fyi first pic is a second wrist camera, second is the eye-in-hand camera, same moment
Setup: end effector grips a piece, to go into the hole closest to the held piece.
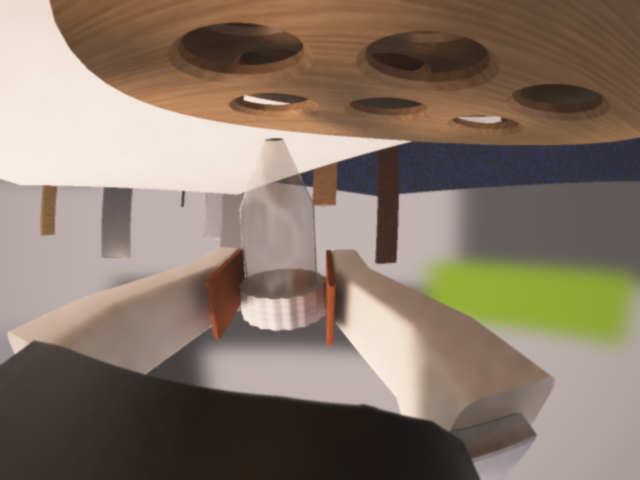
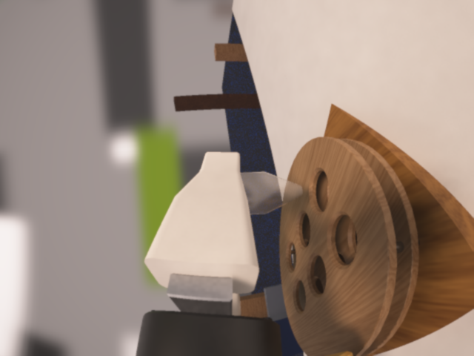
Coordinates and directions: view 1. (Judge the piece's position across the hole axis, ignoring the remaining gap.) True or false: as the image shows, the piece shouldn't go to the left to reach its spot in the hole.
False

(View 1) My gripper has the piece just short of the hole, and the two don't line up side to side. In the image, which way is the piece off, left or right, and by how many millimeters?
Right, 1 mm

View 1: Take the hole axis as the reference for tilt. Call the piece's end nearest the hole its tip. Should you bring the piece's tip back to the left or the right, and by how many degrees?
The right, 4.1°
